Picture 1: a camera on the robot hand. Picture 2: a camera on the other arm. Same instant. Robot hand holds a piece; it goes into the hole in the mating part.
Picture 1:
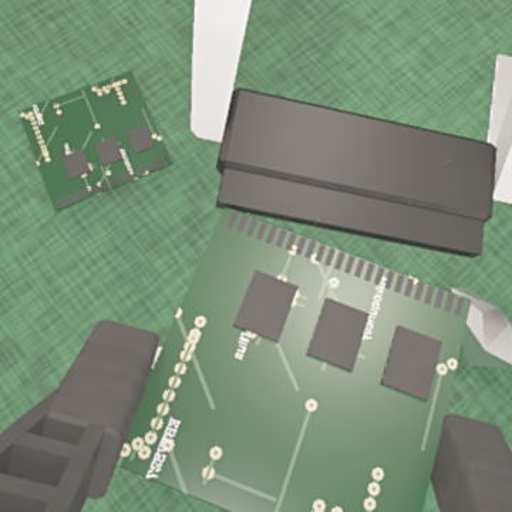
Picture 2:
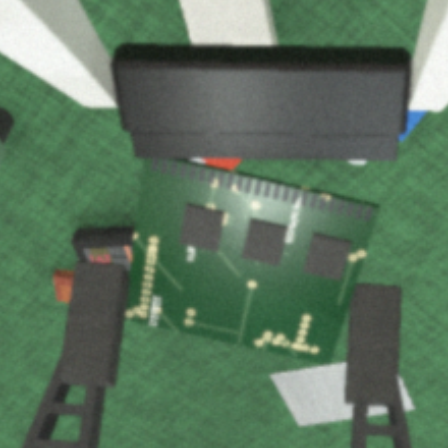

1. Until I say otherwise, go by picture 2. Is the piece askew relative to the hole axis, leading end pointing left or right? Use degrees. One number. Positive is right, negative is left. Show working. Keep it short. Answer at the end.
Leading end at (264, 178)
30 mm back along its center line: (240, 284)
If it were straight, that would be at (268, 276)
The difference has a component of 28.5 px left
At about 4.36 px/mm, that's 28.5 / 4.36 = 6.5 mm
Its back end leans asin(6.5 / 30) = 13° that way, so its leading end points right
=> 13
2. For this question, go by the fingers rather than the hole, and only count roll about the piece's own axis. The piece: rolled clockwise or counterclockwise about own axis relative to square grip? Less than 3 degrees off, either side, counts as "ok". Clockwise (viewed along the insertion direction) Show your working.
Across its leading end, its midline runs from (148, 151) to (377, 205)
Square in the fingers, that would run from (146, 156) to (377, 199)
So it's rolled about 5° counterclockwise
=> counterclockwise
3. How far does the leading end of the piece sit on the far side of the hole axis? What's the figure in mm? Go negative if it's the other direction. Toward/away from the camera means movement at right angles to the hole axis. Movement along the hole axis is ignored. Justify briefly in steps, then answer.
Picture 2: leading end at (264, 178), hole at (266, 151)
Picture 1: leading end at (346, 253), hole at (349, 231)
Let g be the gap along the axis, d the offset away from picture 2's camera, and s the offset to the right in picture 2
s ≈ -0.9 mm
In picture 2 it looks 5.7 mm out along the axis: 0.78 g - 0.63 d = 5.7
In picture 1 it looks 4.3 mm out along the axis: 0.98 g + 0.21 d + 0.07 s = 4.3
Solving: g = 5.1 mm, d = -2.8 mm
=> -2.8
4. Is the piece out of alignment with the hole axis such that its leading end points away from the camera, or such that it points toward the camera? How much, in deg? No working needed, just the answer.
away, 6 degrees
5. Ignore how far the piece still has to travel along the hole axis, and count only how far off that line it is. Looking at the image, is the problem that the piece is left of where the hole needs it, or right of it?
It's left of it.
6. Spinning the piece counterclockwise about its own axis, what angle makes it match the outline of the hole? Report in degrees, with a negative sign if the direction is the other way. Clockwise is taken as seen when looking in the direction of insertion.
-6
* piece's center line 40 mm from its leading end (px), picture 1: (273, 469)
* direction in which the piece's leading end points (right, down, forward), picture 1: [0.34, -0.83, 0.45]
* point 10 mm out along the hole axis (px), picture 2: (268, 187)
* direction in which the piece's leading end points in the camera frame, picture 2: [0.23, -0.81, -0.54]
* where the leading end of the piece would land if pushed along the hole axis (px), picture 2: (263, 160)
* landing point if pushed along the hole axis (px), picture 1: (349, 227)
